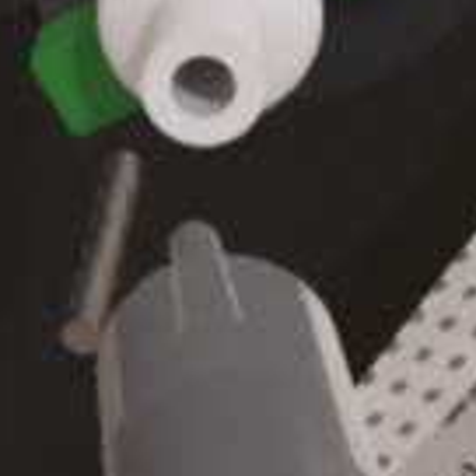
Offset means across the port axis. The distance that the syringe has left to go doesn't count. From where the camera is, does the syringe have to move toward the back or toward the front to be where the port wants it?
front

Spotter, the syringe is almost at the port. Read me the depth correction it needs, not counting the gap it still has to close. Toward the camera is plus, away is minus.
+4.9 mm

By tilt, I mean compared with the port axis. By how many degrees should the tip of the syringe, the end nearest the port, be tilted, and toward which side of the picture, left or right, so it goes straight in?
7° to the right

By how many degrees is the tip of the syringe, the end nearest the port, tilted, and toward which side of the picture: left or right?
7° to the left
